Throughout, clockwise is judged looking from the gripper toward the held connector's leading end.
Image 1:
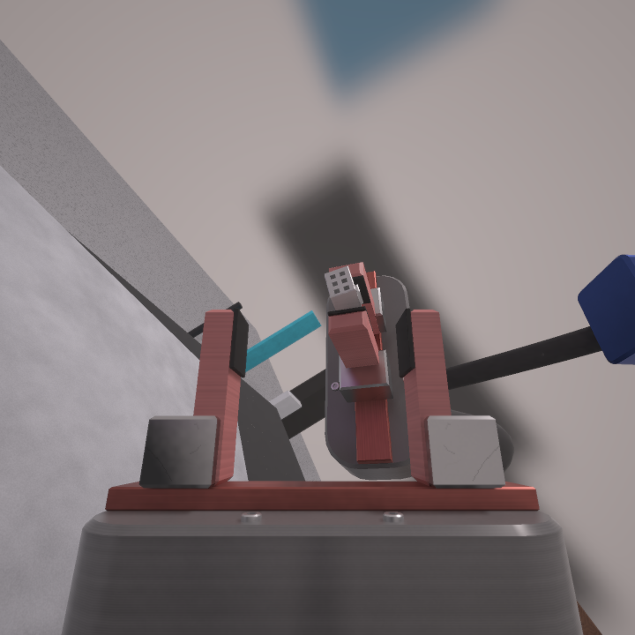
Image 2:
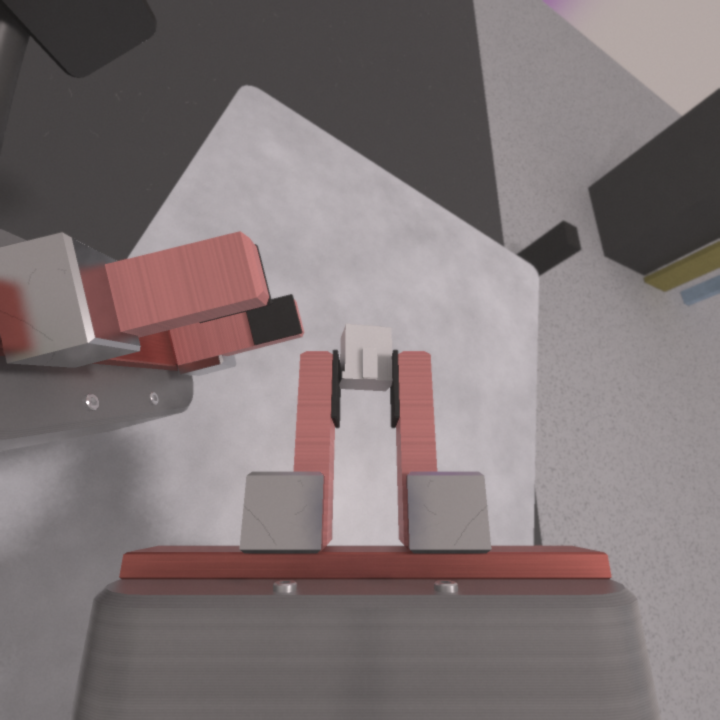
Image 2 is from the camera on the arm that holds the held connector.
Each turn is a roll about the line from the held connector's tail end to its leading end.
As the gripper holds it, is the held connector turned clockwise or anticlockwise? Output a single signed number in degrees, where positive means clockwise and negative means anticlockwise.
12
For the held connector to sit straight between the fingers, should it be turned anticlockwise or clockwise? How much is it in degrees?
12 degrees anticlockwise
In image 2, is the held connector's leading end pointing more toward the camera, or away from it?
away
